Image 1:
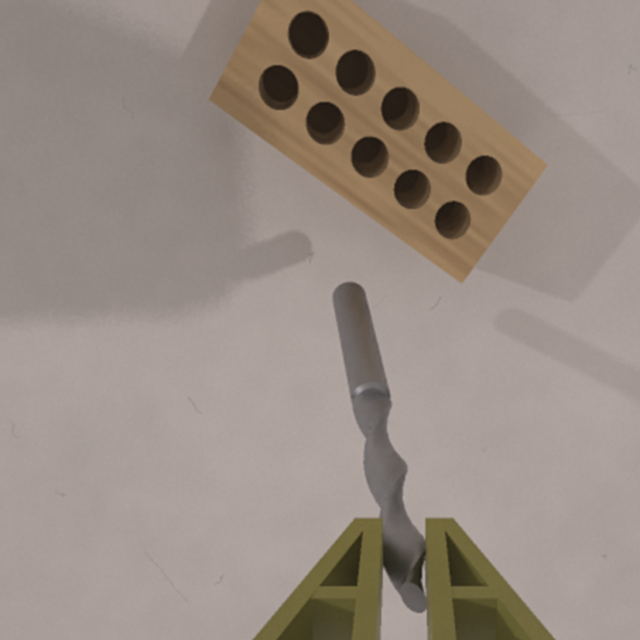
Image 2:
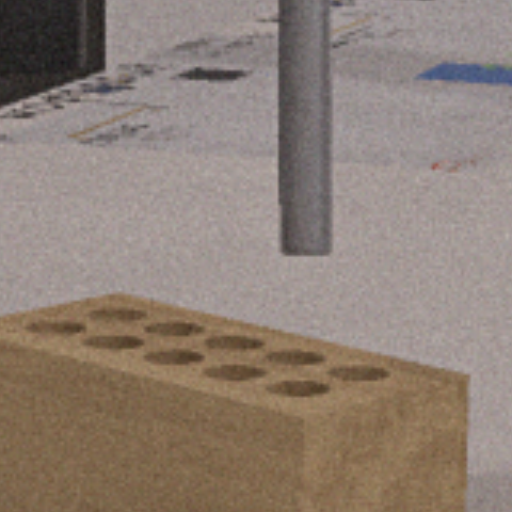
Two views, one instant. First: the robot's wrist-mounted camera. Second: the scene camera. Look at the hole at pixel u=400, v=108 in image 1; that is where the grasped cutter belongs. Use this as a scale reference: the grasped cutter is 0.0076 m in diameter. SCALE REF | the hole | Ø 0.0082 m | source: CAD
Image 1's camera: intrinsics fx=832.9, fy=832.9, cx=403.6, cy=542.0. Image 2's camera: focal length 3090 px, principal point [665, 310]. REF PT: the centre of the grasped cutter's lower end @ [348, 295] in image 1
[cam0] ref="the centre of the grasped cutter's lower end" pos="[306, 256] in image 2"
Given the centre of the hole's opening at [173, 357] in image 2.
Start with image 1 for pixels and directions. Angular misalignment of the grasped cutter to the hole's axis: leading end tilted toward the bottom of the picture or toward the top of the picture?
Up
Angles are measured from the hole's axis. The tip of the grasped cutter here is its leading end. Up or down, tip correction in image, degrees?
Down 13°
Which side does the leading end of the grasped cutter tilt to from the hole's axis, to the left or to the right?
Left
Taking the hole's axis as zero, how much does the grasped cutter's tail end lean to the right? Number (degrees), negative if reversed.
3
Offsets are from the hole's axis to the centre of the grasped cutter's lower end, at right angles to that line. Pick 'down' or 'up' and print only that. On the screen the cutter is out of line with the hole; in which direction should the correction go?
up
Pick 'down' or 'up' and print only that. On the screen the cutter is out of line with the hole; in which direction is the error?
down
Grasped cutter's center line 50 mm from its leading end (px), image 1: [377, 428]
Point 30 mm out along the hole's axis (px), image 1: [417, 123]
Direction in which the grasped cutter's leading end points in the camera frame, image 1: [-0.15, -0.69, 0.70]
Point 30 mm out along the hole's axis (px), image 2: [174, 133]
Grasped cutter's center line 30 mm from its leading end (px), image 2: [305, 46]
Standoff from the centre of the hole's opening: 6.5 mm
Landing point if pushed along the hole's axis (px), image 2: [305, 300]
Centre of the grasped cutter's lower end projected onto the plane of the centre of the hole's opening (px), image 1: [347, 288]
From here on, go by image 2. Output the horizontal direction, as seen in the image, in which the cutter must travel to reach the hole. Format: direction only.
left
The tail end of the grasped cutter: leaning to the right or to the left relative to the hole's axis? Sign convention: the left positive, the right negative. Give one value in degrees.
1
